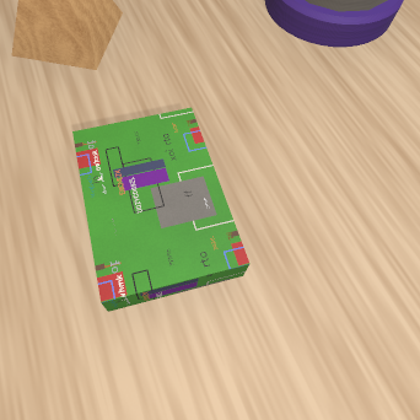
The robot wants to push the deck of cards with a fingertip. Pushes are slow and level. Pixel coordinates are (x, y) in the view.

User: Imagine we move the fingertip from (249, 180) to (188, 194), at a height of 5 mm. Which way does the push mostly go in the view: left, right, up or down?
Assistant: left

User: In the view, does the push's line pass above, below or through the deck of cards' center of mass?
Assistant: Through it

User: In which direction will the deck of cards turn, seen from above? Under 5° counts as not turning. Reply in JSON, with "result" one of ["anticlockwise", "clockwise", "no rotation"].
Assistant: {"result": "no rotation"}
